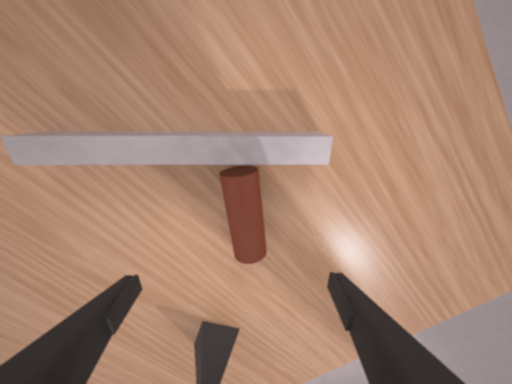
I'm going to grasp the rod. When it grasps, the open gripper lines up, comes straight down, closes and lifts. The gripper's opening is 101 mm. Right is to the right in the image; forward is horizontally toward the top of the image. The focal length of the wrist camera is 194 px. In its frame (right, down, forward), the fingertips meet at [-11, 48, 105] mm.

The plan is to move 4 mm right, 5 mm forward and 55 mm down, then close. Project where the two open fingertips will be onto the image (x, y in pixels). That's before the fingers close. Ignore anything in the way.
[182, 219] and [309, 218]

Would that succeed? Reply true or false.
false

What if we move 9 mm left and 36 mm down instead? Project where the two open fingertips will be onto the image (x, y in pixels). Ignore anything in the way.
[155, 241] and [297, 239]

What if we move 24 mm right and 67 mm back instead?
[199, 355] and [348, 352]

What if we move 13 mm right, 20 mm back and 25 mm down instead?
[185, 273] and [329, 271]

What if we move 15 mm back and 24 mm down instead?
[164, 269] and [312, 267]
